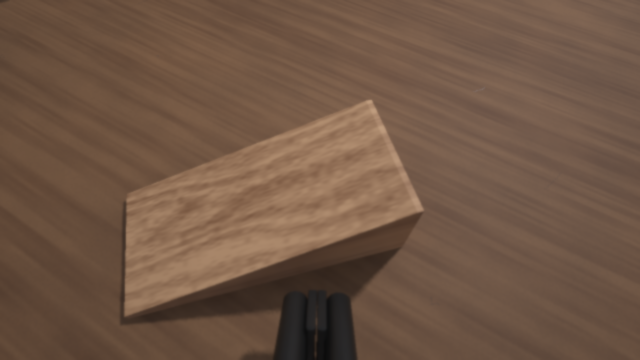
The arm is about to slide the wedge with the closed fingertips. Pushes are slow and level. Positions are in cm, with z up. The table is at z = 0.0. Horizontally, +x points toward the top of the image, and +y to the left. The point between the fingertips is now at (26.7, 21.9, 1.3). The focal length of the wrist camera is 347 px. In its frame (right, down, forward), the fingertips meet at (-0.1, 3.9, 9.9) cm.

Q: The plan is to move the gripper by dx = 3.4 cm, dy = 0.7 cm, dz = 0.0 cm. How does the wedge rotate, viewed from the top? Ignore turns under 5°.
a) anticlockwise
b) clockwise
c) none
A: c

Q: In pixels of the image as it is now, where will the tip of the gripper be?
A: (297, 208)

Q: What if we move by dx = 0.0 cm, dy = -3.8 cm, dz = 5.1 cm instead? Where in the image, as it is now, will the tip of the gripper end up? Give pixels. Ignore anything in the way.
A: (554, 256)

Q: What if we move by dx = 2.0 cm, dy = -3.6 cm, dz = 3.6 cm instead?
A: (476, 192)
